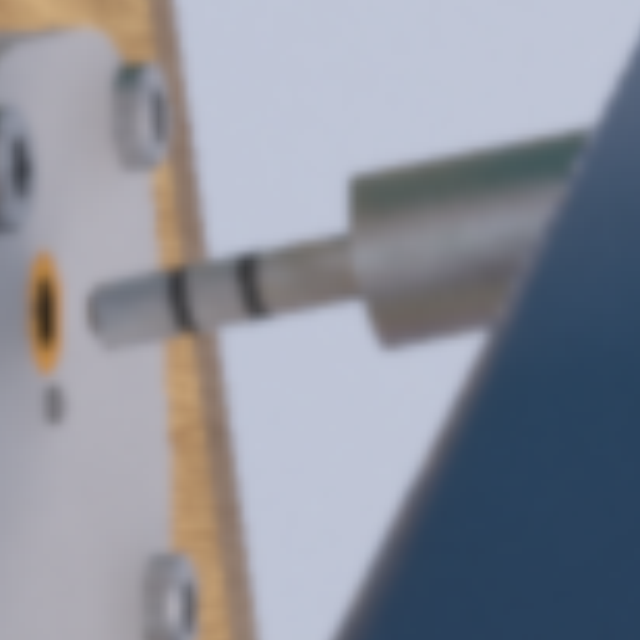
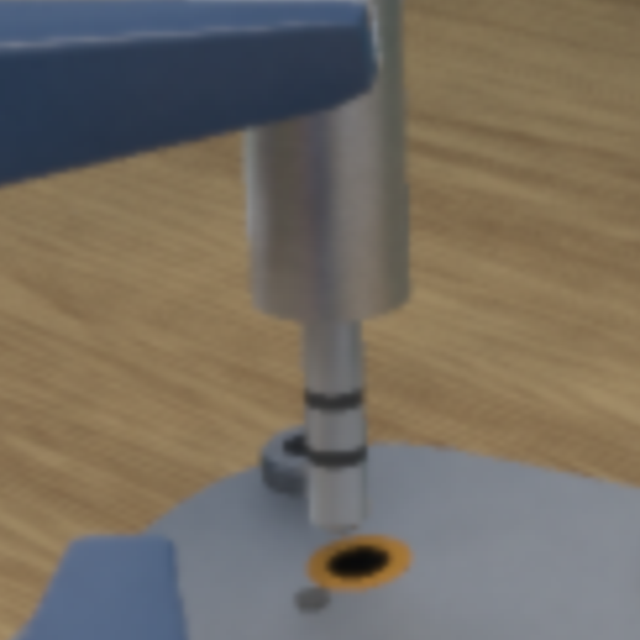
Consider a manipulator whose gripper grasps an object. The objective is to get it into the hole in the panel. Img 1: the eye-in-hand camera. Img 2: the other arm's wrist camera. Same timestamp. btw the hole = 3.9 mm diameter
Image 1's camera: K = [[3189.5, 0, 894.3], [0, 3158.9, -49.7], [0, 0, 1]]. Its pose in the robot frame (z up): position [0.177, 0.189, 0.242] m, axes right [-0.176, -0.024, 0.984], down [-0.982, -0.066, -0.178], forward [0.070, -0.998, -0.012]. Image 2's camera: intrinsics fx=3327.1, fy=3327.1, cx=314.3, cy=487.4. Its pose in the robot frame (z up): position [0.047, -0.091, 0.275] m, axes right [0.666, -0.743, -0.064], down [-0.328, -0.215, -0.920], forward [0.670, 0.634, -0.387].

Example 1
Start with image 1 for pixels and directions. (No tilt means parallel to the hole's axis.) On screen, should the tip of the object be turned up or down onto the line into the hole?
up

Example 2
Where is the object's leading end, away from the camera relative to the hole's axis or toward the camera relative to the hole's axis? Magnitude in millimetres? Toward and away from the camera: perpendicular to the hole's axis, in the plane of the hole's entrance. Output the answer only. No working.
toward, 0.7 mm

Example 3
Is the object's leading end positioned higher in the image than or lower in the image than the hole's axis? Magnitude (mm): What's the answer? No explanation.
lower, 0.4 mm

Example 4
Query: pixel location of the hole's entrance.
(45, 312)

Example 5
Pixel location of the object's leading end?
(94, 318)

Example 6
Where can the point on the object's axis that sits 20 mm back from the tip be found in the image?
(488, 238)

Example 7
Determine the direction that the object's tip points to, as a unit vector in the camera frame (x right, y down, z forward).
[-0.98, 0.20, 0.00]

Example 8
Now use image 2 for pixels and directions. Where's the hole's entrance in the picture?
(358, 562)

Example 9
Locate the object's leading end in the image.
(339, 524)

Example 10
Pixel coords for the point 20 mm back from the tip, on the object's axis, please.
(327, 195)

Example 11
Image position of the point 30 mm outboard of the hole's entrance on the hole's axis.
(286, 88)

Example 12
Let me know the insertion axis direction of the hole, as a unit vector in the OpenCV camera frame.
[0.14, 0.87, 0.48]

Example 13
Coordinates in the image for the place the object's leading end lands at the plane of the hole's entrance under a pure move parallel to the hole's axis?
(345, 563)

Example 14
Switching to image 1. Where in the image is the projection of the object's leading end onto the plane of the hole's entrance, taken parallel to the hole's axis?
(41, 321)
